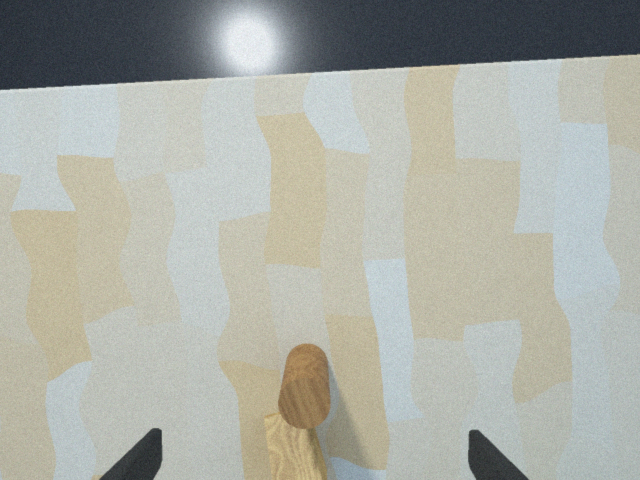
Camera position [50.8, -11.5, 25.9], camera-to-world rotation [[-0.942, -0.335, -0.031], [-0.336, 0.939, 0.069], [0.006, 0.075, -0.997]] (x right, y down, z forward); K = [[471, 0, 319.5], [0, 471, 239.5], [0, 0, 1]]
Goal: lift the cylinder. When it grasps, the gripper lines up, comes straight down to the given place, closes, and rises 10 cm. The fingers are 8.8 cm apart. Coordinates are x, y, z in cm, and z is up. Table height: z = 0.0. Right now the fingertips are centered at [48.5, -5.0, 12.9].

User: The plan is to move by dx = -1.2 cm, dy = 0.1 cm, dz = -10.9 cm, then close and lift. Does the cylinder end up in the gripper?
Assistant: No.

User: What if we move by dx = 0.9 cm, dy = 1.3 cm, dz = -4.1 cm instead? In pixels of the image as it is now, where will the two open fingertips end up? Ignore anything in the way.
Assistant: [164, 412] and [398, 413]

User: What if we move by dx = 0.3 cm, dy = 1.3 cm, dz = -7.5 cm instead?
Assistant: [200, 384] and [397, 385]
